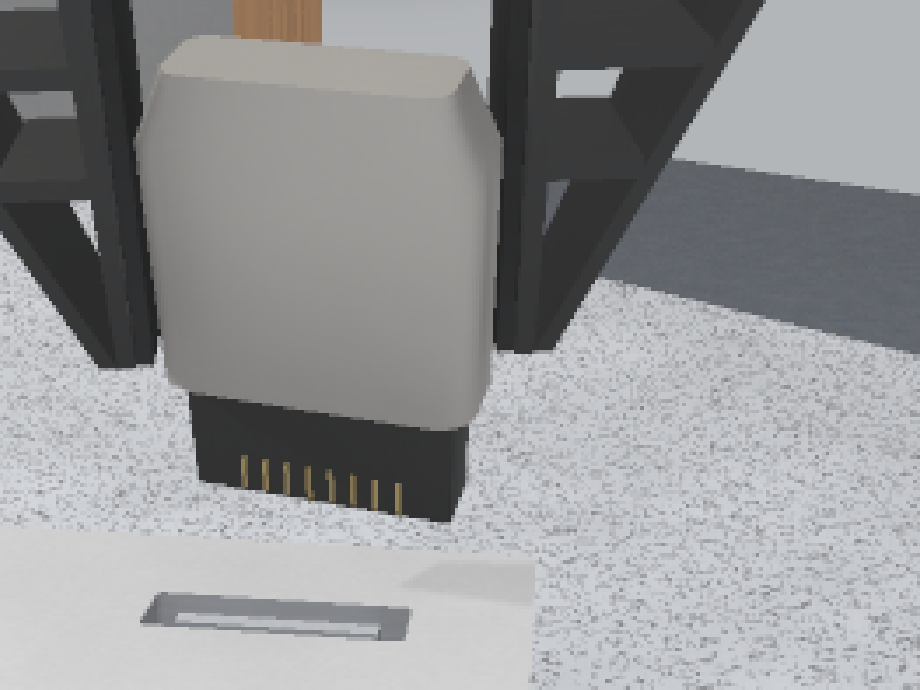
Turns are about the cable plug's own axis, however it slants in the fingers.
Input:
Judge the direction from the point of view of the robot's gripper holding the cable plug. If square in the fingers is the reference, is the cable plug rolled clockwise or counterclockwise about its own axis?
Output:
clockwise
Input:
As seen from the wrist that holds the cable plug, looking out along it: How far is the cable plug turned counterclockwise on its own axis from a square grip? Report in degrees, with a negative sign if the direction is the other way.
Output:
-19
